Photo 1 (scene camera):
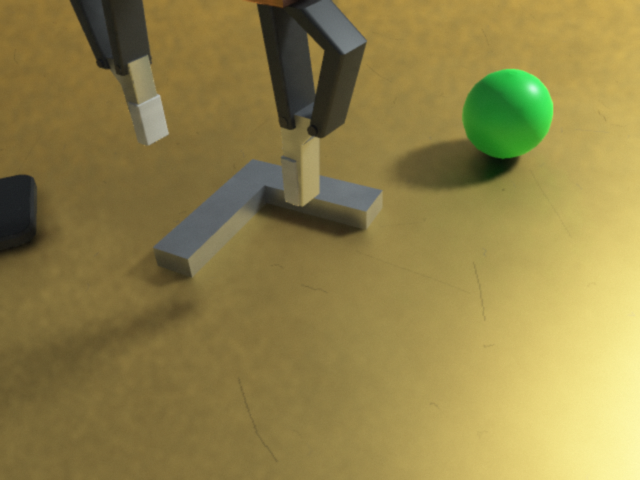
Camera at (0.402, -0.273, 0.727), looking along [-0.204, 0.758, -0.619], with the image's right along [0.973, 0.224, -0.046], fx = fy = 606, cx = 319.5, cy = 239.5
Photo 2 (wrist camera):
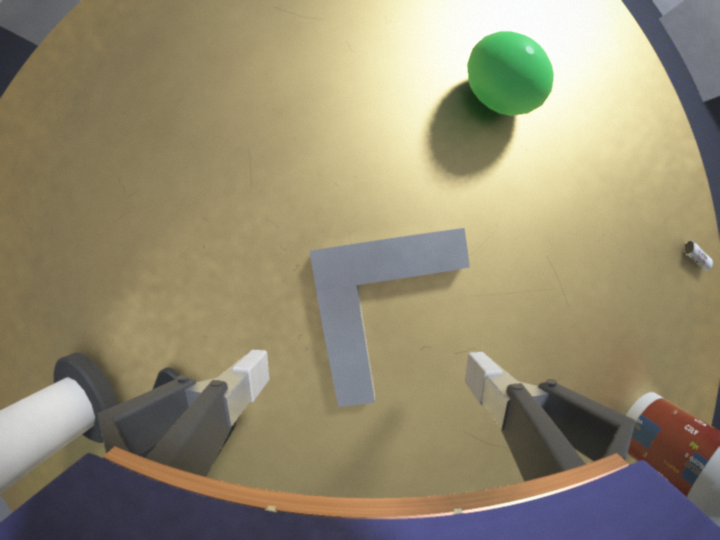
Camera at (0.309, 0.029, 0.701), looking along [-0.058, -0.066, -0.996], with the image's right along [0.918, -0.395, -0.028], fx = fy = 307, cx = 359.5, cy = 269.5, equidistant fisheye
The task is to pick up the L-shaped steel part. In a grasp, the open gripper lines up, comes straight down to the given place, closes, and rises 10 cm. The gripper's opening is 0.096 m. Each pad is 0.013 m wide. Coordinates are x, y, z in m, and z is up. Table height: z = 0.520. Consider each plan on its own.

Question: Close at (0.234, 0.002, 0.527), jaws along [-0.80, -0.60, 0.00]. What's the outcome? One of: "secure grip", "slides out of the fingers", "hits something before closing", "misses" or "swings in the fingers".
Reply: hits something before closing

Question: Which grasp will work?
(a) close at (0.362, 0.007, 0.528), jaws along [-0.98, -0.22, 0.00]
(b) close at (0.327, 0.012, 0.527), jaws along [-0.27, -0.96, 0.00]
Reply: (b)

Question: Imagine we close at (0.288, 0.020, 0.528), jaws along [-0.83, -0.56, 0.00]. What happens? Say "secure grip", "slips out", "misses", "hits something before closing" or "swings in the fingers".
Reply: slips out

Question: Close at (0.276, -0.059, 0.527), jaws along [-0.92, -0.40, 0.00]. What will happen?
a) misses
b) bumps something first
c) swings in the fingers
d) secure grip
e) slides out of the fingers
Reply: e

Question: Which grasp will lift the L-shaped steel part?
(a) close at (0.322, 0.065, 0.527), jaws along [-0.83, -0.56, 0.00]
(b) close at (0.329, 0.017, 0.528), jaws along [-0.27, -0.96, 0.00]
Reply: (b)

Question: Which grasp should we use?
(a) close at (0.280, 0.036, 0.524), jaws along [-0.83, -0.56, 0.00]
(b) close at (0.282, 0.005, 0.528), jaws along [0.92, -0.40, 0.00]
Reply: (b)

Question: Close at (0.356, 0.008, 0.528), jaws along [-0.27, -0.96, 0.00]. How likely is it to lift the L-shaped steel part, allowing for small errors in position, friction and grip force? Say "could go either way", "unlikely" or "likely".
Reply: could go either way
